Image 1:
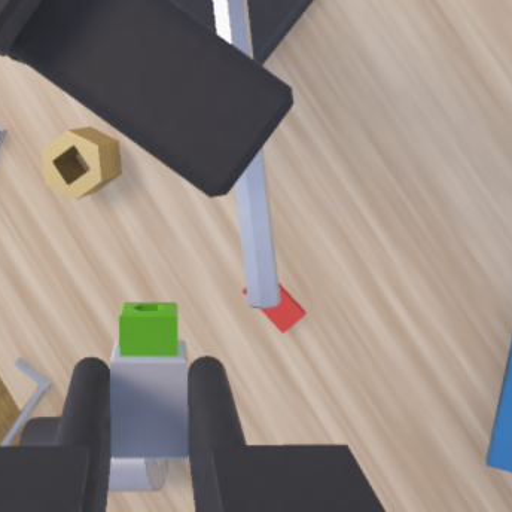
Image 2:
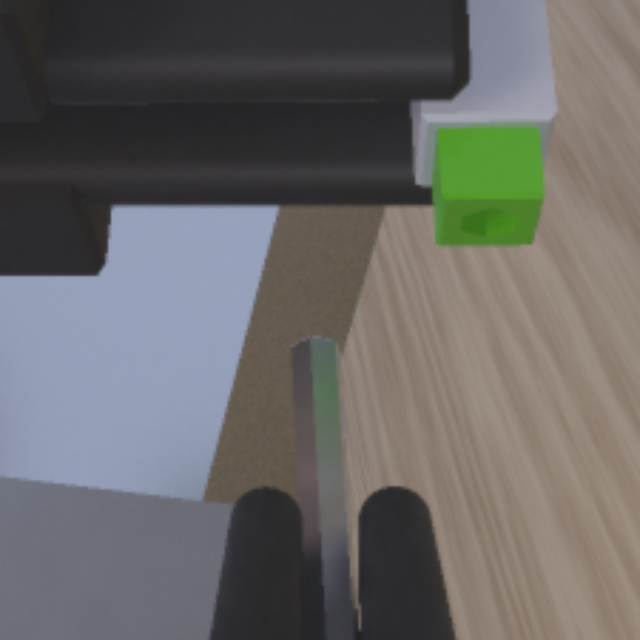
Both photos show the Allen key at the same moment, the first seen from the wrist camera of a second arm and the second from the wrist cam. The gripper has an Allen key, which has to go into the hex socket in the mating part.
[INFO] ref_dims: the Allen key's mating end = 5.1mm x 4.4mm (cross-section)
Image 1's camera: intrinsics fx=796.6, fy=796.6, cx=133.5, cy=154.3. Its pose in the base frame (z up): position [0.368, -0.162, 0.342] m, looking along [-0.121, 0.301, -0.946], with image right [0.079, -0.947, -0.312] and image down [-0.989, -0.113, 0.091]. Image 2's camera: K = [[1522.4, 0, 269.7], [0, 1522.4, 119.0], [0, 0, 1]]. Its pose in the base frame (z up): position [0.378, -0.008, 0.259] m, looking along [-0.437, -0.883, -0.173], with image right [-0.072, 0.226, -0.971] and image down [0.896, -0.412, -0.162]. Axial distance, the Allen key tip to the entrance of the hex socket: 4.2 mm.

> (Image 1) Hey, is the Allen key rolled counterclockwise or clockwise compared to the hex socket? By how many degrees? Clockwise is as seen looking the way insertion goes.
Counterclockwise, 12°
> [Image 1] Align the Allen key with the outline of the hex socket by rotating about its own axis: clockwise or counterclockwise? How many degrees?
Clockwise, 12°
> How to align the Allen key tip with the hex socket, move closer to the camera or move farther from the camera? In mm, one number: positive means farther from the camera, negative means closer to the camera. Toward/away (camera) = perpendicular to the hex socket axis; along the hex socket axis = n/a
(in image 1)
15
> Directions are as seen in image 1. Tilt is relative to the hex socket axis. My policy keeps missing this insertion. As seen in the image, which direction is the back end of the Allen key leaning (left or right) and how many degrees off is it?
Left, 6 degrees
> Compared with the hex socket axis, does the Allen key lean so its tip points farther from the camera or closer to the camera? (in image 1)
Closer
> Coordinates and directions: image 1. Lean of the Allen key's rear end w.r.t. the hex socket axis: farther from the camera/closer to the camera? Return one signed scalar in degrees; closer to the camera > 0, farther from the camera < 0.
-2
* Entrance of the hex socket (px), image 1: [149, 307]
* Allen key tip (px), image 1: [264, 305]
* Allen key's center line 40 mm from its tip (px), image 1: [234, 39]
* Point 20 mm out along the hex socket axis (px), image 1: [147, 190]
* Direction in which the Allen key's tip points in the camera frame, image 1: [0.11, 0.99, 0.00]
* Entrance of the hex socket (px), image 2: [489, 223]
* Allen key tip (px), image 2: [315, 347]
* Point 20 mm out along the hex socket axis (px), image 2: [505, 438]
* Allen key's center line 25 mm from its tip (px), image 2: [329, 597]
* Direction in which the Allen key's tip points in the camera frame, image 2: [-0.03, -0.79, 0.61]
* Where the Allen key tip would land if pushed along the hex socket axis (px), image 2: [315, 308]
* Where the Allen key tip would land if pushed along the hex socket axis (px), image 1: [265, 332]
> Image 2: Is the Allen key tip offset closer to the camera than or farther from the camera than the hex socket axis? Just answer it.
Farther
